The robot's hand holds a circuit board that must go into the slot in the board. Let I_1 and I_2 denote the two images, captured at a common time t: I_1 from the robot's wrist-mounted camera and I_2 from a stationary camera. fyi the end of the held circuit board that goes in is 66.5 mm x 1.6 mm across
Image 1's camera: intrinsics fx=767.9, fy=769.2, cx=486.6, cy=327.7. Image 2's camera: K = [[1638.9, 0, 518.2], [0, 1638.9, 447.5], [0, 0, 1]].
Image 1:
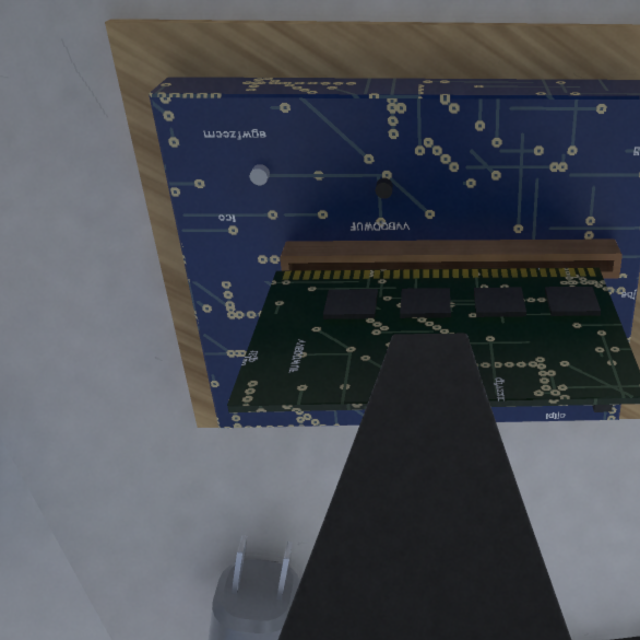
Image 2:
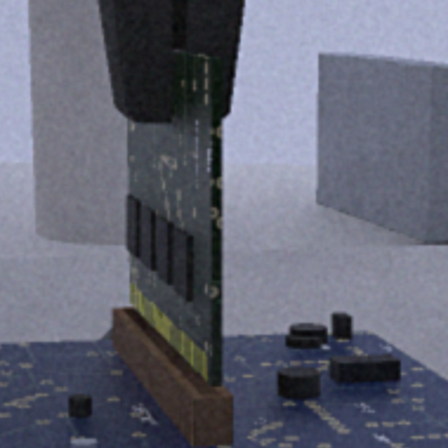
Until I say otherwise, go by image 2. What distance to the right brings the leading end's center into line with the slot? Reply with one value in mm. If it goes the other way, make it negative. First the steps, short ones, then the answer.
Leading end at (170, 340), slot at (165, 346)
Gap along the axis ≈ 1.5 mm
Pushed straight in, it lands at (170, 350)
Its miss has a component of 5.0 px to the right
Scale that way ≈ 6.48 px/mm
Offset = 5.0 / 6.48 = 0.8 mm
Final answer: -0.8

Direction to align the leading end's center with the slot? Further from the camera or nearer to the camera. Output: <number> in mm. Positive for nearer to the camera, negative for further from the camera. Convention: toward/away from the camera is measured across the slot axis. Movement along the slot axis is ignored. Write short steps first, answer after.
Image 2: leading end at (170, 340), slot at (165, 346)
Image 1: leading end at (439, 272), slot at (453, 267)
Let g be the gap along the axis, d the offset away from image 2's camera, and s the offset to the right in image 2
s ≈ 0.8 mm
In image 2 it looks 1.0 mm out along the axis: 0.98 g + 0.2 d = 1.0
In image 1 it looks -2.8 mm across the axis (right is positive): 0.98 d - 0.22 s = -2.8
Solving: g = 1.6 mm, d = -2.7 mm
Final answer: -2.7

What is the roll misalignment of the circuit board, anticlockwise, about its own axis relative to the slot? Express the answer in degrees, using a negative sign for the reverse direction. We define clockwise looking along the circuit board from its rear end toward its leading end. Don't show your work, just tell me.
0

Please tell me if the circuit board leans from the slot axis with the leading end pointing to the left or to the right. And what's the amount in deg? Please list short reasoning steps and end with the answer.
Leading end at (170, 340)
30 mm back along its center line: (169, 146)
If it were straight, that would be at (168, 146)
The difference has a component of 1.0 px to the right
At about 6.72 px/mm, that's 1.0 / 6.72 = 0.1 mm
Its rear end leans asin(0.1 / 30) = 0° that way
Final answer: 0 deg

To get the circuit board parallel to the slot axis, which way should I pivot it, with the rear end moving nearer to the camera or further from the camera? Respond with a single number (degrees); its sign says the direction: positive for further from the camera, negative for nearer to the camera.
0

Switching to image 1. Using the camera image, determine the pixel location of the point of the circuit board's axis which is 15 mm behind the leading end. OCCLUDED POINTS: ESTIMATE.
(440, 309)

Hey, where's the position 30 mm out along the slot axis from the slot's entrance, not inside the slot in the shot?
(456, 346)

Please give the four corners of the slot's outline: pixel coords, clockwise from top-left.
(289, 262), (613, 260), (611, 271), (290, 274)

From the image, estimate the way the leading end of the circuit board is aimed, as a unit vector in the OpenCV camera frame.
[-0.06, -0.53, 0.84]

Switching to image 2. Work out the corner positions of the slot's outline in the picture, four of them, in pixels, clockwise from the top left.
(121, 309), (137, 308), (220, 394), (201, 395)

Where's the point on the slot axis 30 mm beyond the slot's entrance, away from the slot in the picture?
(163, 155)

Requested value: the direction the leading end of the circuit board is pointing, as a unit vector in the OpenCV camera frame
[-0.05, 0.97, 0.25]

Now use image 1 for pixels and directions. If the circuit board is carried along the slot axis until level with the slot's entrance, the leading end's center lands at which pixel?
(439, 268)
